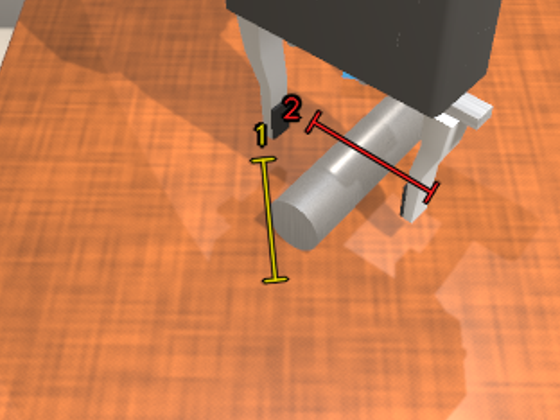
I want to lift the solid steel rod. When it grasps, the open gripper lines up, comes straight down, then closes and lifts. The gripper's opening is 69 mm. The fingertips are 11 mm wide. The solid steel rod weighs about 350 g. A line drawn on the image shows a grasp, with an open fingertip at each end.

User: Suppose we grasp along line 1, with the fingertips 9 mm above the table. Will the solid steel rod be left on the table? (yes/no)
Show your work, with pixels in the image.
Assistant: Open fingertips: (263, 159) and (275, 280)
Way in: clear.
The fingers overlap it by 15 mm from their tips.
They meet a corner or a slope.
That's too steep for friction to hold.
Answer: yes
